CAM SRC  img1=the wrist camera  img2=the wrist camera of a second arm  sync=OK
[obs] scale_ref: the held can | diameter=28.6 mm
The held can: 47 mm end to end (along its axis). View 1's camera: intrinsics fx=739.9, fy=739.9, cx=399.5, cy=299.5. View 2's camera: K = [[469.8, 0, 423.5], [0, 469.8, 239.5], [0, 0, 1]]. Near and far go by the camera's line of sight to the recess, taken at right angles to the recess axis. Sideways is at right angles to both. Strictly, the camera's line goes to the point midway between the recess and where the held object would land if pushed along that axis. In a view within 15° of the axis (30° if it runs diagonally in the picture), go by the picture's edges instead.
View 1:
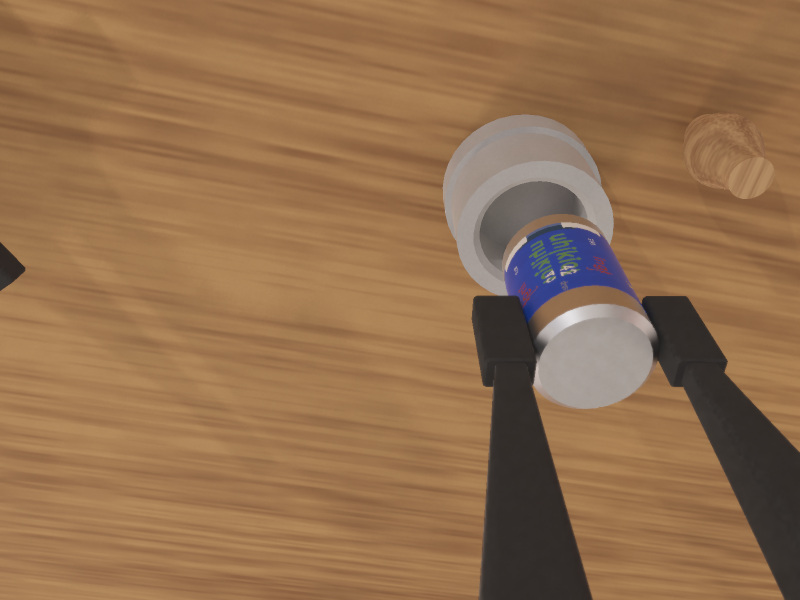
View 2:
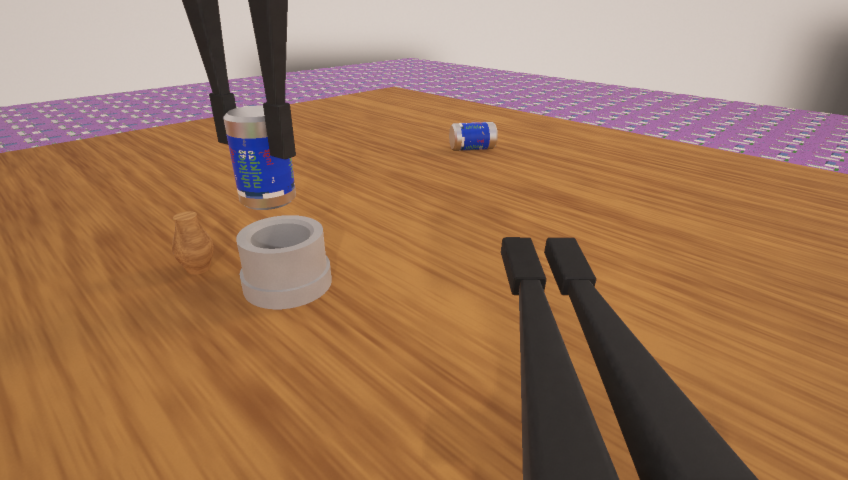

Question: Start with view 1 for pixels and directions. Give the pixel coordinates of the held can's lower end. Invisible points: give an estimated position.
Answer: (554, 258)
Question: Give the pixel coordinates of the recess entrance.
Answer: (534, 234)
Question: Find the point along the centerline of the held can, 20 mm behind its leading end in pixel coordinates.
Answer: (569, 298)
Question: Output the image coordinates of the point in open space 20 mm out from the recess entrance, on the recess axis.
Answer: (547, 268)
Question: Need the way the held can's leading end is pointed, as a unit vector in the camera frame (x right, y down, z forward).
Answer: [-0.01, -0.54, 0.84]
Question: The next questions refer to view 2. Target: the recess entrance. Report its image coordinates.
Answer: (280, 232)
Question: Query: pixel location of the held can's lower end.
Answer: (268, 200)
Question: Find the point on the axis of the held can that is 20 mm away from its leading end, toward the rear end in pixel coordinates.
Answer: (262, 164)
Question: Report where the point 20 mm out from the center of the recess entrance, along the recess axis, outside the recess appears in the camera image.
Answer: (275, 199)
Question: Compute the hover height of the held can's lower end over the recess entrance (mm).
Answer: 20 mm
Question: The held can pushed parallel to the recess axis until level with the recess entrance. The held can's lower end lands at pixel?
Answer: (274, 234)
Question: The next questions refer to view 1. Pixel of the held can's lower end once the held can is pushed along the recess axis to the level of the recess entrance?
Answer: (541, 224)
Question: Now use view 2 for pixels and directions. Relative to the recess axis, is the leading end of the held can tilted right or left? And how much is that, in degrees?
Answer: 0 deg
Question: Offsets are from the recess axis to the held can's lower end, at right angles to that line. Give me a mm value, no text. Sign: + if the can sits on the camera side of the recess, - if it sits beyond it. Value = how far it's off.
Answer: 1
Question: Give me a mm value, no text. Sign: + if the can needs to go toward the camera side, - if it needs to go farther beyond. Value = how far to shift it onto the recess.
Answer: -1
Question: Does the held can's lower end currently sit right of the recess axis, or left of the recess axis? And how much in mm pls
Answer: Left, 3 mm
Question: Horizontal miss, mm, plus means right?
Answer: -3 mm
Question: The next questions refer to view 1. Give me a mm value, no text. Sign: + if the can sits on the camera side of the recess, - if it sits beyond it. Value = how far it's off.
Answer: 2
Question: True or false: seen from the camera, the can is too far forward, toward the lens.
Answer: True
